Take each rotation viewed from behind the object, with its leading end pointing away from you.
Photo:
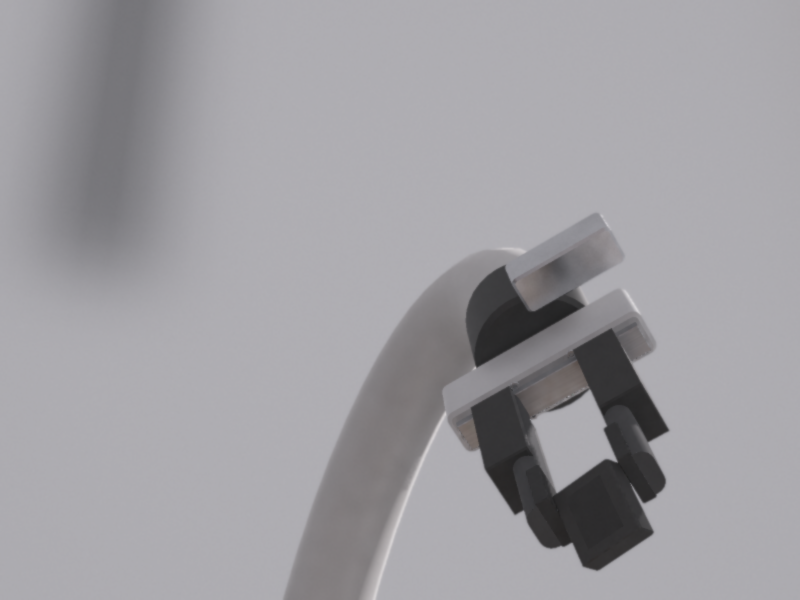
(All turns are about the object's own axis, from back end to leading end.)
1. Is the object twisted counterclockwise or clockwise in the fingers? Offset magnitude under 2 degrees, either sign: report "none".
Clockwise
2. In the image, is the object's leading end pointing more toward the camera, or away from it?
Toward
